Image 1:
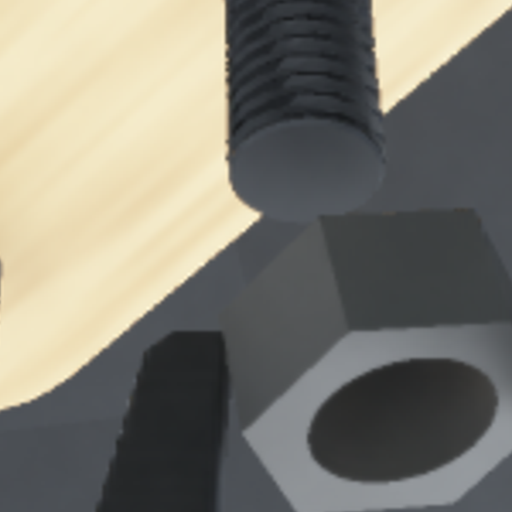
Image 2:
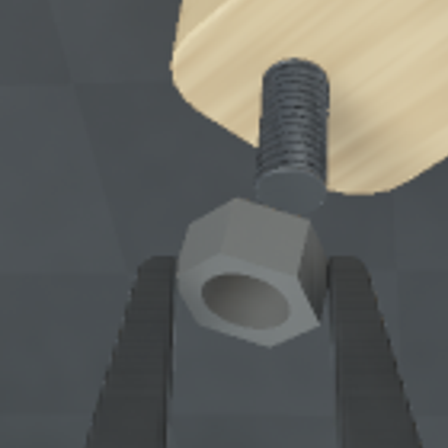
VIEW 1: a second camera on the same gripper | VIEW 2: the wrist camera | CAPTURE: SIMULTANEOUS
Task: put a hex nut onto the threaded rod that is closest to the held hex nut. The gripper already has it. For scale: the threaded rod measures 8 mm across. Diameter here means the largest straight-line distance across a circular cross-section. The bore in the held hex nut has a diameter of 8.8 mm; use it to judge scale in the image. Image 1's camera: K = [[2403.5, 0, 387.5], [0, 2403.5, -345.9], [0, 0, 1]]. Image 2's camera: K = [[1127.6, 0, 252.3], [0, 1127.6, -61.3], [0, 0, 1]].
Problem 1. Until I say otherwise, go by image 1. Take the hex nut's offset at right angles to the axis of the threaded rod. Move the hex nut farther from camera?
No

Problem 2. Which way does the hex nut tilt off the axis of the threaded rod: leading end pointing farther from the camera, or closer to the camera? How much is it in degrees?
1° farther

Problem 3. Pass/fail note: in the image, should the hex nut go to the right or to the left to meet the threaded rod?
To the left

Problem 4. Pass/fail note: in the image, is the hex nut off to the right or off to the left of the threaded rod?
Off to the right

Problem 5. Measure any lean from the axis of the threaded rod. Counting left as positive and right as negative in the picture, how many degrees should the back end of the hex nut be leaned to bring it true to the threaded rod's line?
9°

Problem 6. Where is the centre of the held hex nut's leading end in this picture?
[370, 301]

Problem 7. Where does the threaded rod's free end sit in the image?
[306, 174]

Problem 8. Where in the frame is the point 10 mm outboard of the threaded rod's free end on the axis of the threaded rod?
[315, 344]

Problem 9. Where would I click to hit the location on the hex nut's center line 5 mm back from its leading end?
[394, 388]

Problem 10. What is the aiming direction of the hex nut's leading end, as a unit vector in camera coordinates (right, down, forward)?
[-0.22, -0.58, 0.78]

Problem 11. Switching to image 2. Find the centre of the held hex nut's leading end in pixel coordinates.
[261, 243]

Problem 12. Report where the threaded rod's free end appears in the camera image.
[290, 193]

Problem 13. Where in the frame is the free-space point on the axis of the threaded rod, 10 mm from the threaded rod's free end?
[286, 273]

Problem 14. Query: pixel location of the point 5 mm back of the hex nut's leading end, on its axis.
[249, 286]

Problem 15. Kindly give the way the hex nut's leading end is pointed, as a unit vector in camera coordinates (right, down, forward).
[0.22, -0.61, 0.76]

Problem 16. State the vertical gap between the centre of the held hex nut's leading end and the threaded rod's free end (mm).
7.2

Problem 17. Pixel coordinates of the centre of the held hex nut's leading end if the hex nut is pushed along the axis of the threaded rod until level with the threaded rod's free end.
[265, 187]

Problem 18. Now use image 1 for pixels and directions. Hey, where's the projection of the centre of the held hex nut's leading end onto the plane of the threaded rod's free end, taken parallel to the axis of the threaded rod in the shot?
[361, 182]
